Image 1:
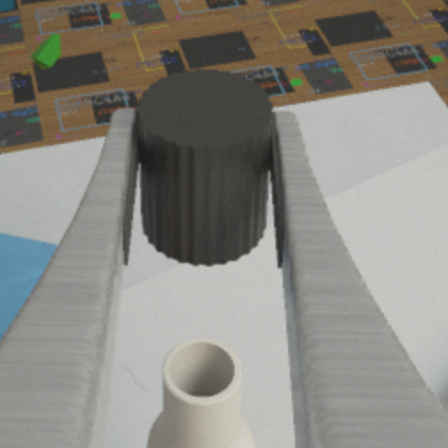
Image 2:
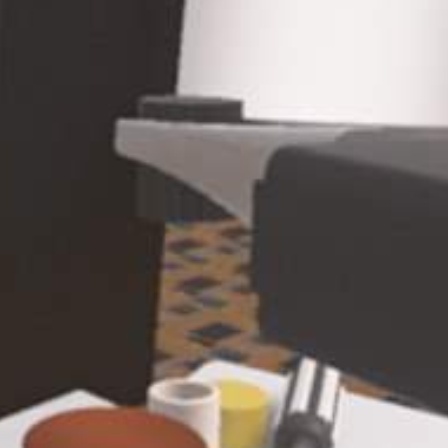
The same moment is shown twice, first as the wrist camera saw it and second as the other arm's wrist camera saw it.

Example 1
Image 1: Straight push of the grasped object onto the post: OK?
Yes. It's lined up and straight, so slide it straight on.
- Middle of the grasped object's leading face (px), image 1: [203, 220]
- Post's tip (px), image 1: [202, 369]
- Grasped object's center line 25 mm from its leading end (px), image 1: [205, 108]
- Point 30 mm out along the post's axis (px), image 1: [203, 263]
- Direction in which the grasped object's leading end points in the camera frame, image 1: [0.00, 0.86, 0.51]
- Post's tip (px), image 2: [184, 390]
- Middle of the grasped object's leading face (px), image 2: [189, 214]
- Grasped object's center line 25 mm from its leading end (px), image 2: [191, 101]
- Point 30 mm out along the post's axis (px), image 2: [187, 264]
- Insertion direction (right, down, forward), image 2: [-0.03, 0.90, 0.43]
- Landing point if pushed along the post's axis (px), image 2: [185, 391]
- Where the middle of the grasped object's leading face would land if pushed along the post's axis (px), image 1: [201, 371]
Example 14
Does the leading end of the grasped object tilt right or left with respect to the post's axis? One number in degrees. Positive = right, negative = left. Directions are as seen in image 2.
0
